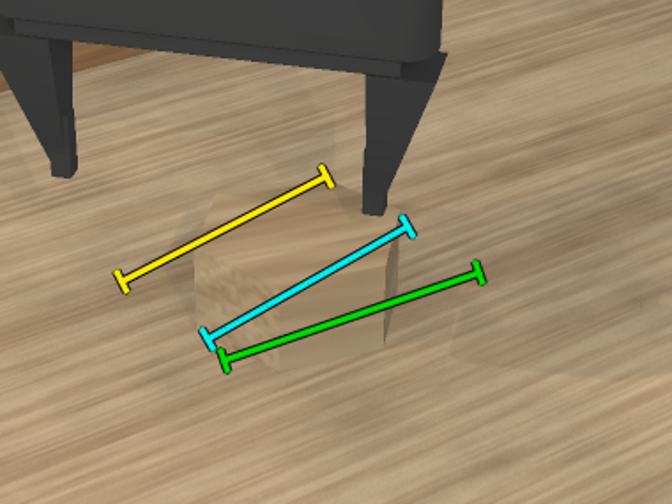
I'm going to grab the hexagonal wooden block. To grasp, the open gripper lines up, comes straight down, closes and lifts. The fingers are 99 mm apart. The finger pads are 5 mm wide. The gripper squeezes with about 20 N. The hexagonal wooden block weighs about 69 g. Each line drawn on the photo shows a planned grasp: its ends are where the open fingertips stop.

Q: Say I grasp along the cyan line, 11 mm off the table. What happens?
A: It's held firmly, and lifts cleanly.
